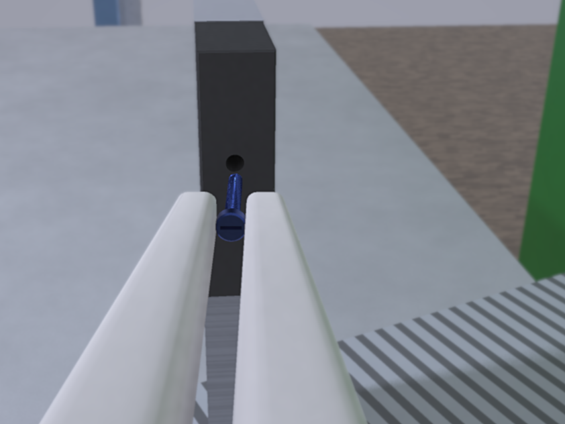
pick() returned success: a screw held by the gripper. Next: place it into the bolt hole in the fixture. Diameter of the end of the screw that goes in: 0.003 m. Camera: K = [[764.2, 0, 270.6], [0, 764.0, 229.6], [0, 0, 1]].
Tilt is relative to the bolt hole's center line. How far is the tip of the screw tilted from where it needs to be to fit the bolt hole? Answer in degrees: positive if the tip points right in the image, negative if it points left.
+5°
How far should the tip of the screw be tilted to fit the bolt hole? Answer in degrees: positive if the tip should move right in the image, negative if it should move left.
-5°
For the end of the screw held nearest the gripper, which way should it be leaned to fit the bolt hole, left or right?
right
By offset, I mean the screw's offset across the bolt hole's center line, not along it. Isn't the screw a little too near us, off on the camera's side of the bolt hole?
No
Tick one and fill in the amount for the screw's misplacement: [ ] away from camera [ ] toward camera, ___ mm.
Away from camera, 2.2 mm
